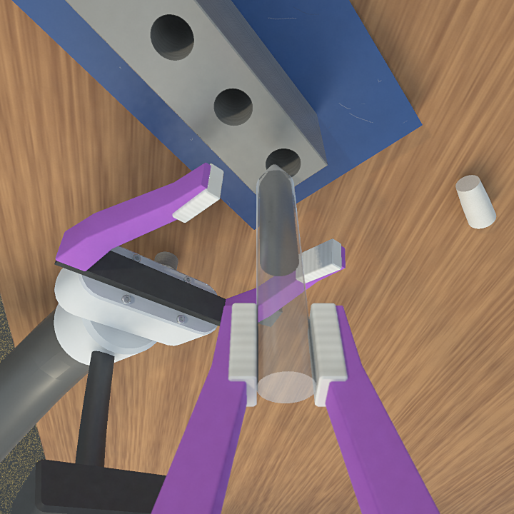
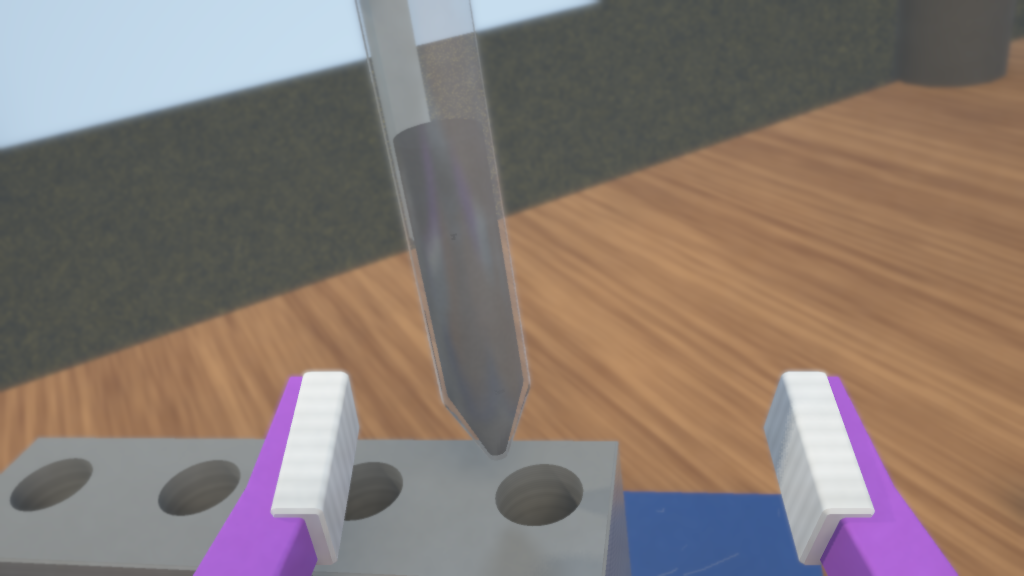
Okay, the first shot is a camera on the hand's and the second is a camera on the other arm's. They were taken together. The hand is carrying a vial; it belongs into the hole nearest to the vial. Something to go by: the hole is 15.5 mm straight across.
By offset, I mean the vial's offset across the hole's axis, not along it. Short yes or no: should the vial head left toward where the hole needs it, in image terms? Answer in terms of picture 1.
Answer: No

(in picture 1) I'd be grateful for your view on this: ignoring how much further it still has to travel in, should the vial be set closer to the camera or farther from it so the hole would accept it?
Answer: farther

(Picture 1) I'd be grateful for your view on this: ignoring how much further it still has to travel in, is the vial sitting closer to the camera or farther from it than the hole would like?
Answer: closer

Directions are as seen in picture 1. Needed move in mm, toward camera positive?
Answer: -4 mm
